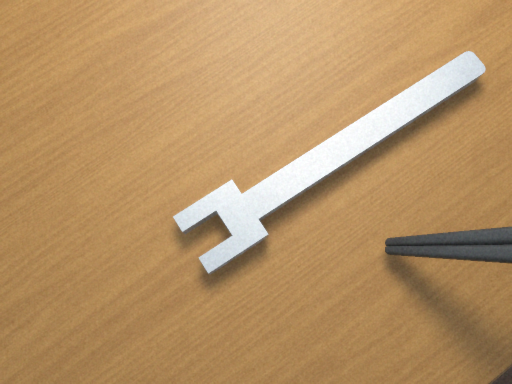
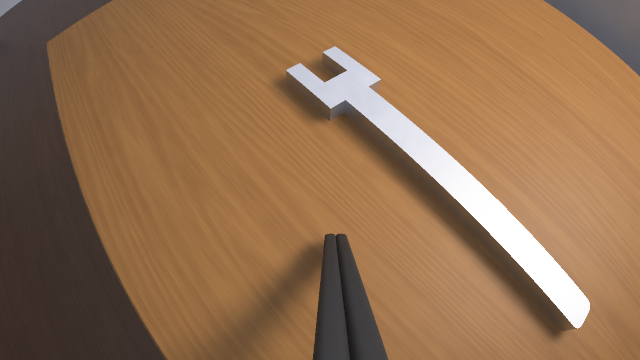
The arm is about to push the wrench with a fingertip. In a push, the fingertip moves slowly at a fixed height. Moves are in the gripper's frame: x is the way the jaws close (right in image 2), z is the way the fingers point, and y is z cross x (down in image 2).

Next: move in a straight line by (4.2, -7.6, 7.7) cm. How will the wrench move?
It slides, and turns clockwise by about 15° (seen from above).

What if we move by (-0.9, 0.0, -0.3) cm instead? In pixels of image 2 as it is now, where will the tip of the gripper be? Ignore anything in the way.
(317, 241)
